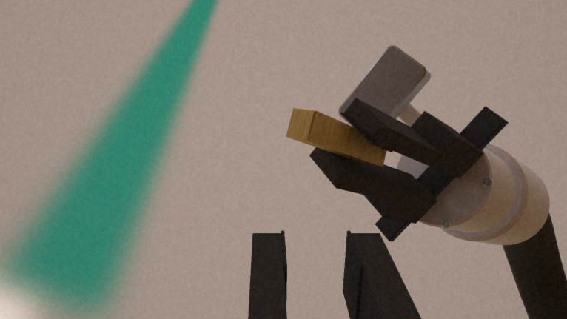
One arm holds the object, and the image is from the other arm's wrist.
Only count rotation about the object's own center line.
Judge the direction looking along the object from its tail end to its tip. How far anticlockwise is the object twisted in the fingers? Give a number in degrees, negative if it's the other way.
-31
